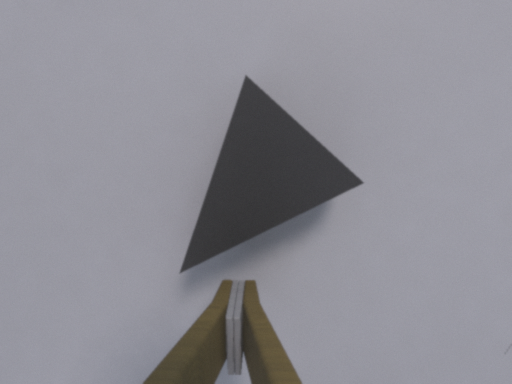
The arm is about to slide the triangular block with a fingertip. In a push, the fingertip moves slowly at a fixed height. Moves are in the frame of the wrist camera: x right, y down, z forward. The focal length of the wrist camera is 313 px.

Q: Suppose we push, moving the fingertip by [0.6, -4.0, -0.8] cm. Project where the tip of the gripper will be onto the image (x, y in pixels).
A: [254, 209]

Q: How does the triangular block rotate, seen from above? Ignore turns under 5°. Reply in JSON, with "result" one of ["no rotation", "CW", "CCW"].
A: {"result": "CW"}

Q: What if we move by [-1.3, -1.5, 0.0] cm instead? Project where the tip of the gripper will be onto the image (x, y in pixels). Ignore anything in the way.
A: [209, 268]

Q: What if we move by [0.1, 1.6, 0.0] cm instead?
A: [241, 341]

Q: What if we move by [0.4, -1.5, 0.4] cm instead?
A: [248, 266]

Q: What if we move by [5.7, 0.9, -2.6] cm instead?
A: [404, 359]
